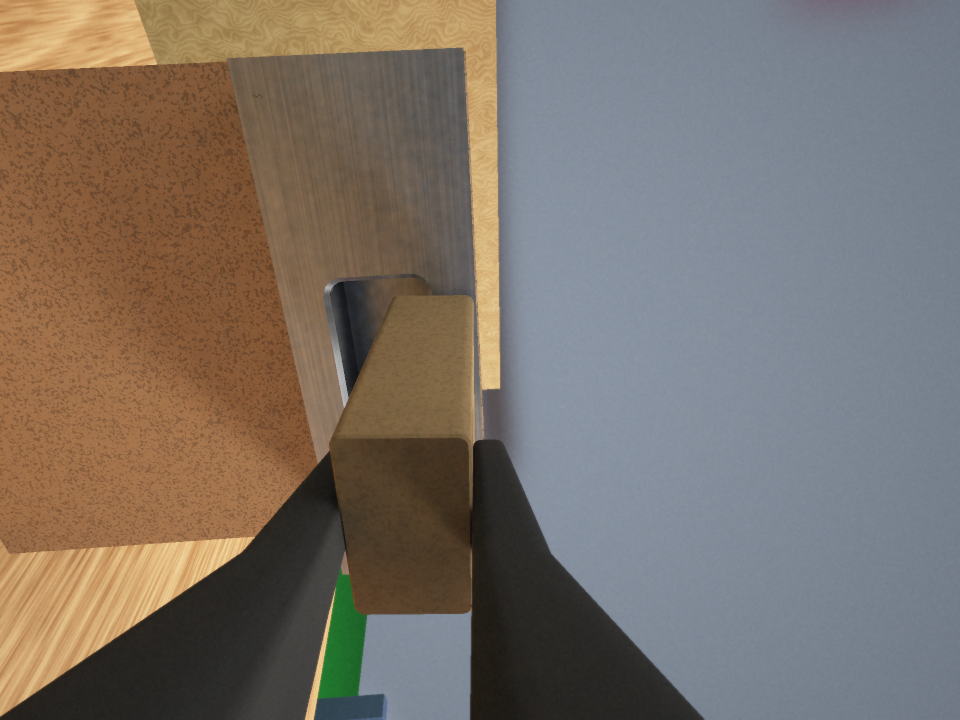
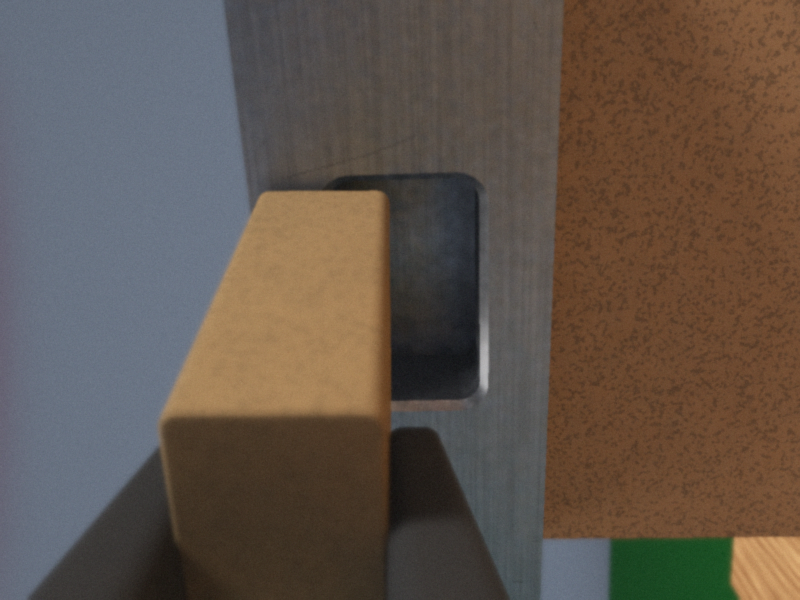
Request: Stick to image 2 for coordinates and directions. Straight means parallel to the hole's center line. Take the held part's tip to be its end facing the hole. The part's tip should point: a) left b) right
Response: b
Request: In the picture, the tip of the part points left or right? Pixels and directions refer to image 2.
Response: left
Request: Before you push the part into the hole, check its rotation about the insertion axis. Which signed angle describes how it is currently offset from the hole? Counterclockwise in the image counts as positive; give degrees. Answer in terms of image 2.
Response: -2°
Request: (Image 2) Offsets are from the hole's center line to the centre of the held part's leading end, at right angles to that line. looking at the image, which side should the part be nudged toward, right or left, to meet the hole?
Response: right
